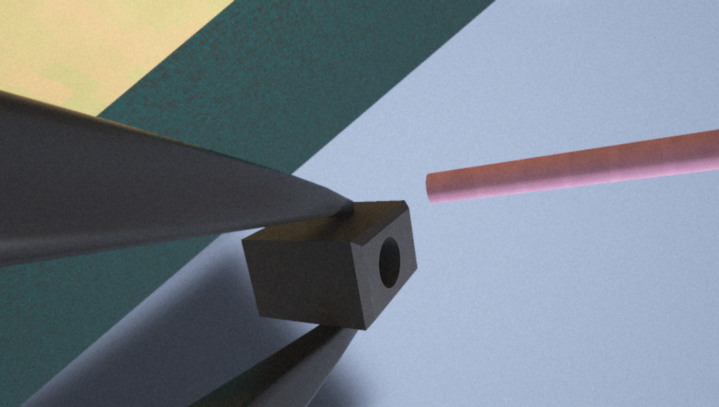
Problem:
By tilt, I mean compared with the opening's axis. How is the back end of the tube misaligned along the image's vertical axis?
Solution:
Tilted up
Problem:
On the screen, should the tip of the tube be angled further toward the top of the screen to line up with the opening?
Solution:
Yes
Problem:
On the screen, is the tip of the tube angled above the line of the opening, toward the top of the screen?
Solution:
No
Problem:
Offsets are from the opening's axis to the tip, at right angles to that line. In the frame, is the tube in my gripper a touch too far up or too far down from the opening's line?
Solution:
up
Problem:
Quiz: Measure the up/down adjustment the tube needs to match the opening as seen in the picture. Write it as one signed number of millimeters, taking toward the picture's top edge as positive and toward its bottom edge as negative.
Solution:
-21.0 mm
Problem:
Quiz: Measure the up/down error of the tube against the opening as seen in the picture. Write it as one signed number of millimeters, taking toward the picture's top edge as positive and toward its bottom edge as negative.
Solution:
+21.0 mm
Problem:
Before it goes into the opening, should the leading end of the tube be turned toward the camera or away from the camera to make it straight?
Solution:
away
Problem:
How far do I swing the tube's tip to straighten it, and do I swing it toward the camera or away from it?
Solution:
3°, away from the camera
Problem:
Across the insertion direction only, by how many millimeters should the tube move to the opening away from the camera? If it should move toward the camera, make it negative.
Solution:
-3.8 mm
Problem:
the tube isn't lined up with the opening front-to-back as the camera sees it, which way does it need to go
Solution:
forward, toward the camera
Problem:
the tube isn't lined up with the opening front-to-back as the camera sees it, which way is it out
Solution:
back, away from the camera
